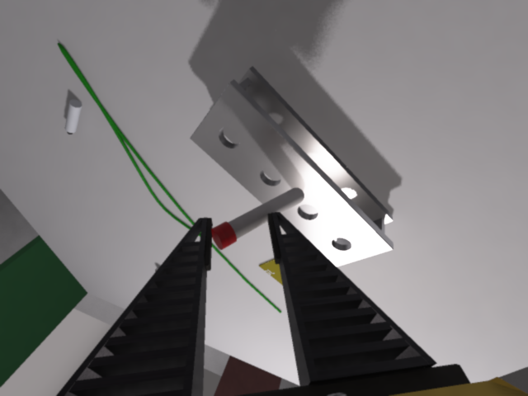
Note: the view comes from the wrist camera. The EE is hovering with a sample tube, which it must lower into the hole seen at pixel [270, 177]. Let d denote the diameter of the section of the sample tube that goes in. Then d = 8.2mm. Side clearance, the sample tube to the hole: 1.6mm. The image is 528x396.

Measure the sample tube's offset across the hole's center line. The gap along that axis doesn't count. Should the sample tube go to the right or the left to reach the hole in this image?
The left

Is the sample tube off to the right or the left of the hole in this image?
The right

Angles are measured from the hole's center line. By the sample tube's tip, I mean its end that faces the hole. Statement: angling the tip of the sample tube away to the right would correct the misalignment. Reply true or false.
false
